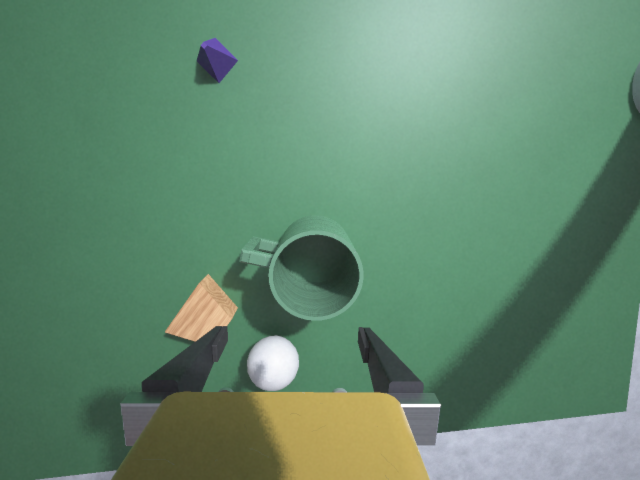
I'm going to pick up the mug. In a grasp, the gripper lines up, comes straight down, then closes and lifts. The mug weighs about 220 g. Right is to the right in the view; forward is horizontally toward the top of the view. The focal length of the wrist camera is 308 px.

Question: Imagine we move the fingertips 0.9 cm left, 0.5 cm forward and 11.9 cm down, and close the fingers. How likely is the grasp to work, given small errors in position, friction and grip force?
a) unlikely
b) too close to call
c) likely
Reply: c
